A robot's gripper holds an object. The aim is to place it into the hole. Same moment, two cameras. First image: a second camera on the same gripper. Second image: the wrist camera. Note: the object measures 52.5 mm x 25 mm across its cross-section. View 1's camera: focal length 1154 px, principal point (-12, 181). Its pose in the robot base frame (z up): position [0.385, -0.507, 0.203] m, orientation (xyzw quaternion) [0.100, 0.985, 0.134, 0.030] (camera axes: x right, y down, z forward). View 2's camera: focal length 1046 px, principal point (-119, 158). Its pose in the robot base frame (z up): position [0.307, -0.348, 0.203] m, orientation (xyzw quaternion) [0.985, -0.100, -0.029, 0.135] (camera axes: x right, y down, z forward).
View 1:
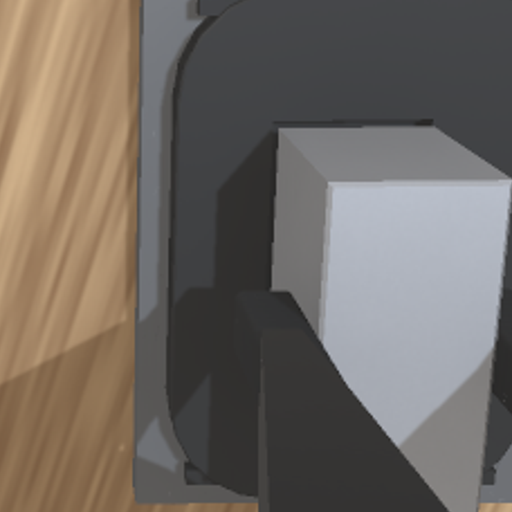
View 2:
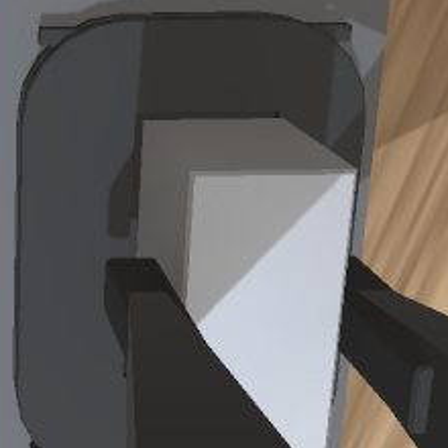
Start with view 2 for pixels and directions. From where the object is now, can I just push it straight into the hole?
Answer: Yes. It's lined up and straight, so guide it straight in.
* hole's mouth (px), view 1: (342, 272)
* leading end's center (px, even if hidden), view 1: (345, 277)
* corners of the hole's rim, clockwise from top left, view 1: (273, 121), (433, 119), (407, 414), (259, 414)
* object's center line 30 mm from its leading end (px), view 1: (399, 349)
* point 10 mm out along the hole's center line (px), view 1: (358, 294)
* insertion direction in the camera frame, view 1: [0.03, -0.27, 0.96]
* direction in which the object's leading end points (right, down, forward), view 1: [0.04, -0.27, 0.96]
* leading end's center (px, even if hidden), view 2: (203, 254)
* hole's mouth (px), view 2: (198, 249)
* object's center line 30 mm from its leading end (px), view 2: (253, 321)
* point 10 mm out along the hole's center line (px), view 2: (212, 269)
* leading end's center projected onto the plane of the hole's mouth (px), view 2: (199, 249)
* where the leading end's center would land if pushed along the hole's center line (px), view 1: (341, 272)
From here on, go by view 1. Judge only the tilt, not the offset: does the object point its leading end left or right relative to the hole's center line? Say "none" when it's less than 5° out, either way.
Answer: none
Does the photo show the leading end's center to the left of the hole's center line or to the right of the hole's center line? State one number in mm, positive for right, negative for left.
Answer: -0.3
